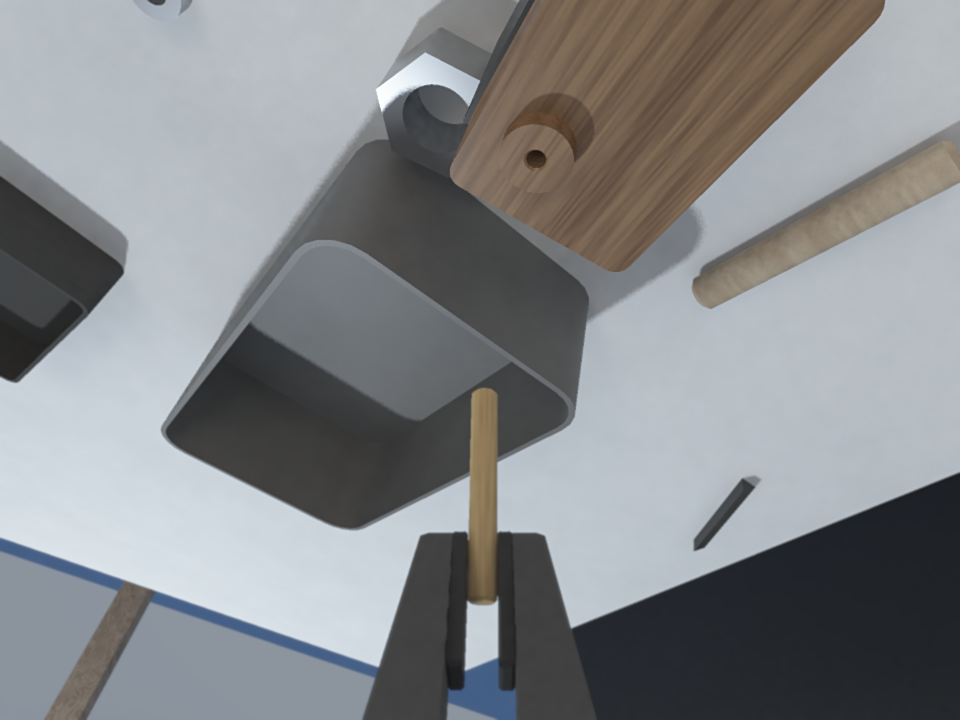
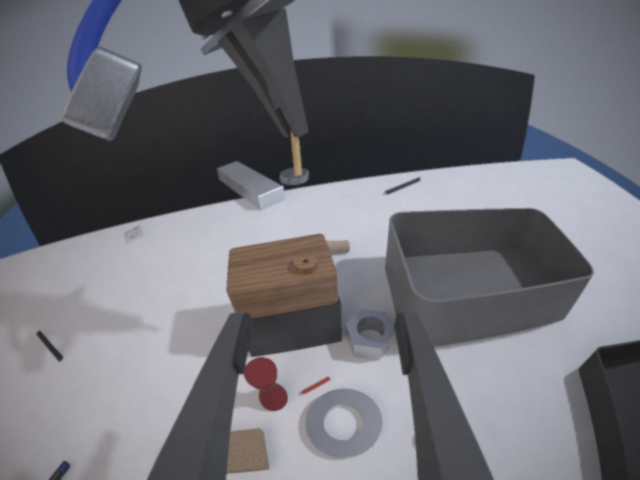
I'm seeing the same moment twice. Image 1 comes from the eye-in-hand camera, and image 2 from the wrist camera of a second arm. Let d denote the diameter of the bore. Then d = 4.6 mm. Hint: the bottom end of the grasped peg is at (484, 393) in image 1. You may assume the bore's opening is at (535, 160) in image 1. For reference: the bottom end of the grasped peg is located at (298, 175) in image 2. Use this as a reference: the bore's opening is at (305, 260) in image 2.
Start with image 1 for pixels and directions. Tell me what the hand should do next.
Swing the grasped peg's tail end 12° to the left and 6° nearer to the camera, pivoting on its tip. Shift the grasped peg 1.5 mm to the left and 2.8 mm nearer to the camera. Then guide it straight in.
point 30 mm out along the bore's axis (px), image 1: (514, 243)
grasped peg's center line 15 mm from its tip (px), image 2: (296, 150)
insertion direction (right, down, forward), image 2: [0.06, 0.80, 0.59]
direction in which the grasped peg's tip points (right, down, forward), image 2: [0.07, 0.91, 0.40]
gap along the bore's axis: 64.9 mm
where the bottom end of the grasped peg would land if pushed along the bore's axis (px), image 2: (307, 258)
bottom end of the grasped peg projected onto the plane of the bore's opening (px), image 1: (539, 172)
